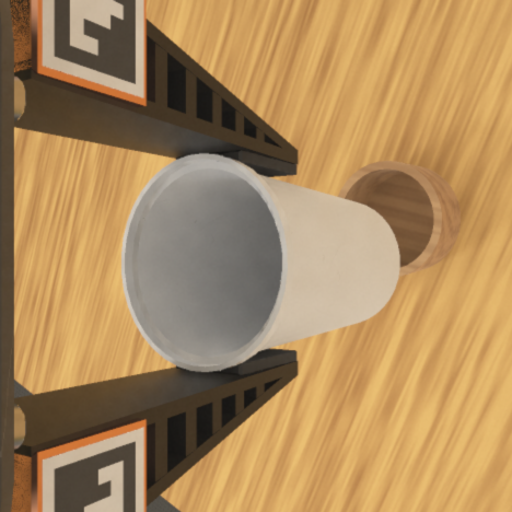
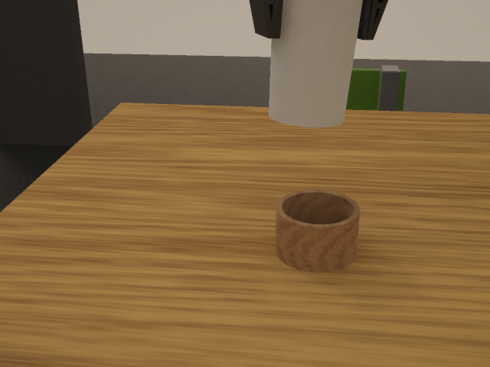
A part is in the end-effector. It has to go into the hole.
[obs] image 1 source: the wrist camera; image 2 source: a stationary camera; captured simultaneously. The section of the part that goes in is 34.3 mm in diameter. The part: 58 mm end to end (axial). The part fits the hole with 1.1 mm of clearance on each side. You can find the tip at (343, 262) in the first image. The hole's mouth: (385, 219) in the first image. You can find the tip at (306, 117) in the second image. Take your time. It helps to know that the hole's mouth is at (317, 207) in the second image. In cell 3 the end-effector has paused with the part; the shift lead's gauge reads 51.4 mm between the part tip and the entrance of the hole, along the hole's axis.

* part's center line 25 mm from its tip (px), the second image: (311, 62)
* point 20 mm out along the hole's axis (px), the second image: (319, 171)
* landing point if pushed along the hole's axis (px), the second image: (302, 217)
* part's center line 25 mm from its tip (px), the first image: (293, 262)
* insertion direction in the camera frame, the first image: [0.43, -0.08, 0.90]
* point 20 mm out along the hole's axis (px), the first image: (362, 220)
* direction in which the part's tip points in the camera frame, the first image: [0.47, 0.00, 0.88]
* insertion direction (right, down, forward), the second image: [0.01, 0.91, 0.41]
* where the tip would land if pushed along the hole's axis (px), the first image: (406, 251)
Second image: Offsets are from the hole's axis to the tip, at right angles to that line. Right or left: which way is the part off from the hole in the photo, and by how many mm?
Left, 7.3 mm
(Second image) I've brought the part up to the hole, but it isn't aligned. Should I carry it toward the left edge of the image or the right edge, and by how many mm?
The right edge, 7.3 mm
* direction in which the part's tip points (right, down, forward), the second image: [-0.06, 0.93, 0.35]
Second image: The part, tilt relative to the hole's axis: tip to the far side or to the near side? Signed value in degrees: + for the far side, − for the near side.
-4
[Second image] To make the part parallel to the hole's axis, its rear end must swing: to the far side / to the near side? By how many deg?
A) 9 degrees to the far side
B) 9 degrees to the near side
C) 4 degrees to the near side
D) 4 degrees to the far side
C
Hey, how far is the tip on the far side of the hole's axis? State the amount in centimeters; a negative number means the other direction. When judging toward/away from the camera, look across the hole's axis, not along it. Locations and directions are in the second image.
-1.18
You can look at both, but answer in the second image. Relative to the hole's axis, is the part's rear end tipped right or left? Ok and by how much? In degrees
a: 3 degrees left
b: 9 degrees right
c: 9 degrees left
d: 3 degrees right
d
